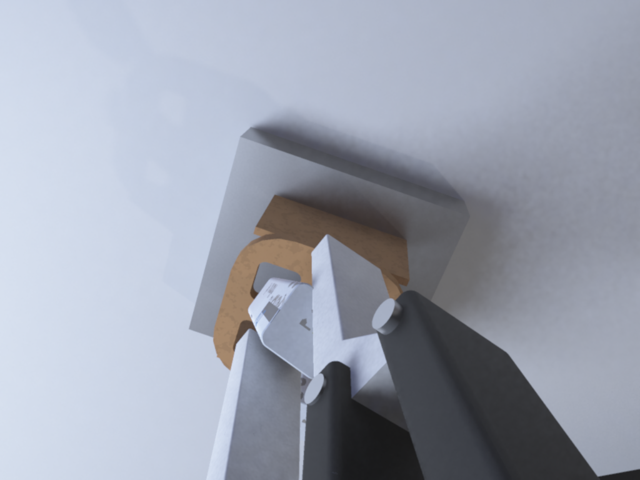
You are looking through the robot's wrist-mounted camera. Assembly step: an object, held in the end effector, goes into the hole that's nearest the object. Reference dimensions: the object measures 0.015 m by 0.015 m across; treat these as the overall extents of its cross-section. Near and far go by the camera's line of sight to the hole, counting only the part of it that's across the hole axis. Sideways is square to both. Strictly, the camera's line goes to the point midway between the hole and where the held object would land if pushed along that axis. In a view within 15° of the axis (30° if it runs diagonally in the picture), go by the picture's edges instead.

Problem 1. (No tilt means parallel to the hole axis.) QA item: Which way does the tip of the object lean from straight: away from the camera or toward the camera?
The tip leans 30° away from the camera.
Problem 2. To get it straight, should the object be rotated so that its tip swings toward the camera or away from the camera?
Toward the camera
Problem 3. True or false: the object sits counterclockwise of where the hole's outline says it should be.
False.
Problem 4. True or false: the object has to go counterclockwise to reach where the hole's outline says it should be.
True.
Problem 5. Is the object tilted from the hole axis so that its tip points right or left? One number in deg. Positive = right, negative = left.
-5
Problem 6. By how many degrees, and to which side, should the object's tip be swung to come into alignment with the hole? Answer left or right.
5 degrees, right
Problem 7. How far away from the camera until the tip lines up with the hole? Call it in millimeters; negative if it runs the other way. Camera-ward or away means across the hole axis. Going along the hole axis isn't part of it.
3.9
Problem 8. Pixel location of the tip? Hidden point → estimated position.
(277, 306)
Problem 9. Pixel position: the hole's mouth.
(275, 286)
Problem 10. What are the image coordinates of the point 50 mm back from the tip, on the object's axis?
(294, 319)
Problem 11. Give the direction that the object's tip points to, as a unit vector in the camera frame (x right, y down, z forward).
[-0.15, 0.05, 0.99]
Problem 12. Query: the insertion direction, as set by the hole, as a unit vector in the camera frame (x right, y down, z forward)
[0.11, -0.38, 0.92]
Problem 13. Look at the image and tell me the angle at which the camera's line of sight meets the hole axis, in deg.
30 degrees
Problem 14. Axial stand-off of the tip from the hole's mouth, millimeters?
19.1 mm
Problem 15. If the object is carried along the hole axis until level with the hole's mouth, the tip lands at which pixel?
(286, 280)
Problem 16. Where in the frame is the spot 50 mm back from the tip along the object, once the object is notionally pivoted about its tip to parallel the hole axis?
(241, 403)
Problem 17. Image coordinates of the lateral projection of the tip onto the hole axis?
(264, 312)
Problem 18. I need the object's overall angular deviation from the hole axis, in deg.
30 degrees
